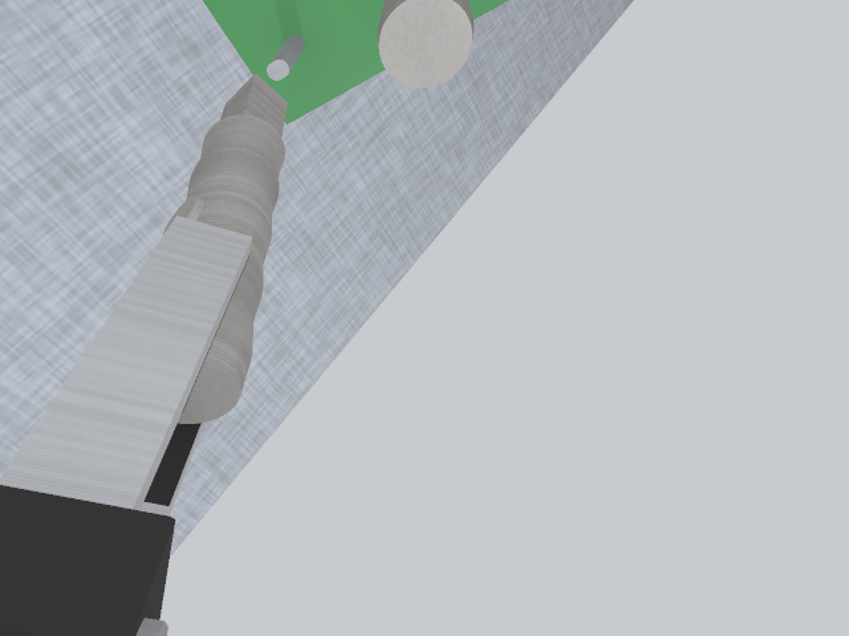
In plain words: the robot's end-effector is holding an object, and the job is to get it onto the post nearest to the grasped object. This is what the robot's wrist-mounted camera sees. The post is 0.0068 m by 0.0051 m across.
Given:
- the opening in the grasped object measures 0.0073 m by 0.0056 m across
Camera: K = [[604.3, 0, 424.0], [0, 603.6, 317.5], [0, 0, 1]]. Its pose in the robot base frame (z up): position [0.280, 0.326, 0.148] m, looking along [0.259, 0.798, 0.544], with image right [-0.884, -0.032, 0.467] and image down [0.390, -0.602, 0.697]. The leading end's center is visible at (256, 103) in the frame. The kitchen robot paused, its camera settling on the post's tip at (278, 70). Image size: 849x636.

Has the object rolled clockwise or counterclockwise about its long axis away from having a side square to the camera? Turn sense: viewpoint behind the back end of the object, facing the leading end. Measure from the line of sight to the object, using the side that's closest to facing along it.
Clockwise
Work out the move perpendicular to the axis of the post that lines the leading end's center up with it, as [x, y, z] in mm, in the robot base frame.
[0.0, 0.0, -0.1]
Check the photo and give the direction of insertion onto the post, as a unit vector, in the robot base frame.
[-0.04, 1.00, 0.00]
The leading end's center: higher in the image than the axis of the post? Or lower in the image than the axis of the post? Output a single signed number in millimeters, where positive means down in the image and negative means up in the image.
0.1
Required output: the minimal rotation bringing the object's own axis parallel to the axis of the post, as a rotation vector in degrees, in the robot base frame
[9, 0, 0]
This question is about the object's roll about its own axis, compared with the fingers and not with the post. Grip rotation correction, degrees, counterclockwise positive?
+30°
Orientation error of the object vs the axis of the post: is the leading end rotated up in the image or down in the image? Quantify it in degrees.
Up, 7°
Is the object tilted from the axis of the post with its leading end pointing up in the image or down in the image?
Up
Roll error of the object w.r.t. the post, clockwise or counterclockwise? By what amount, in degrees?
Counterclockwise, 12°
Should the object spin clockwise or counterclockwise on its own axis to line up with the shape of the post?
Clockwise
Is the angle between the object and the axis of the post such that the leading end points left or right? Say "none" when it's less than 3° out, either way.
Left
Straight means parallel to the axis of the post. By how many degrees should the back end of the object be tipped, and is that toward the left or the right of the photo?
4°, toward the left.
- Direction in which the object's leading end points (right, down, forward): [-0.08, -0.71, 0.70]
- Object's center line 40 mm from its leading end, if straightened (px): (212, 171)
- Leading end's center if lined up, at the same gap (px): (256, 103)
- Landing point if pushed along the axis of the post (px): (278, 70)
